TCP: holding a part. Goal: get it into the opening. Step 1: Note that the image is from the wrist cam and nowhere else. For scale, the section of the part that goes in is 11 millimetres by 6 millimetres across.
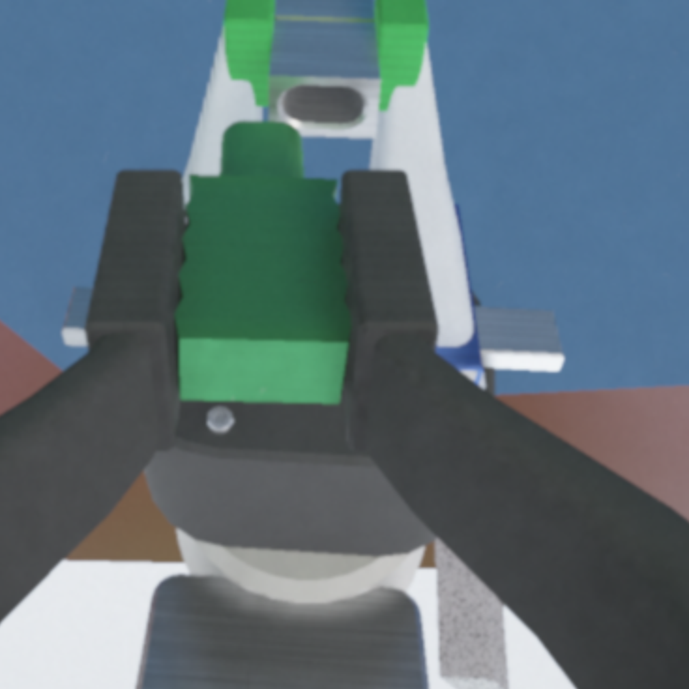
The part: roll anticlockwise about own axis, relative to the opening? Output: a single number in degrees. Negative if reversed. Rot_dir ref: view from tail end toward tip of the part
-2.3
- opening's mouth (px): (323, 107)
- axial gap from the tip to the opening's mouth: 4 mm
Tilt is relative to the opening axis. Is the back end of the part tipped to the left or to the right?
right
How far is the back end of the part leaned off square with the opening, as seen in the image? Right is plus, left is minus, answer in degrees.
3.5°
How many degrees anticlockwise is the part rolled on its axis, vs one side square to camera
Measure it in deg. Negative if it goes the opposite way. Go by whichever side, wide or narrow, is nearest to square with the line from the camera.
-2.3
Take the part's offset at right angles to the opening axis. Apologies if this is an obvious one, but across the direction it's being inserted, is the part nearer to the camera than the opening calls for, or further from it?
further
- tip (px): (261, 137)
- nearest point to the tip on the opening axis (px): (323, 125)
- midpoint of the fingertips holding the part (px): (261, 231)
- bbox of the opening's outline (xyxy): [282, 87, 364, 126]
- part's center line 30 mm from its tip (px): (261, 319)
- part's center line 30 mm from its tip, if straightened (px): (244, 315)
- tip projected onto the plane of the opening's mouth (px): (263, 119)
